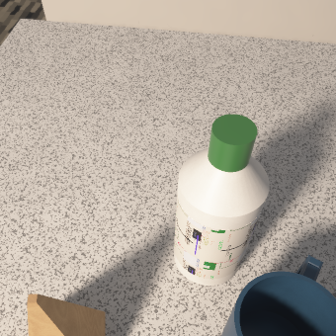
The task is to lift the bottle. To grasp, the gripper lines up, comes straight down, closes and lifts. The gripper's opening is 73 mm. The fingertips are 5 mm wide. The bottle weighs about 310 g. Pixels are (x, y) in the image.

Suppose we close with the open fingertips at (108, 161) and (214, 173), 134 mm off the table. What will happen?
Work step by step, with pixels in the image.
Way in: a finger hits the bottle at (221, 139).
Answer: A finger hits the bottle on the way in.
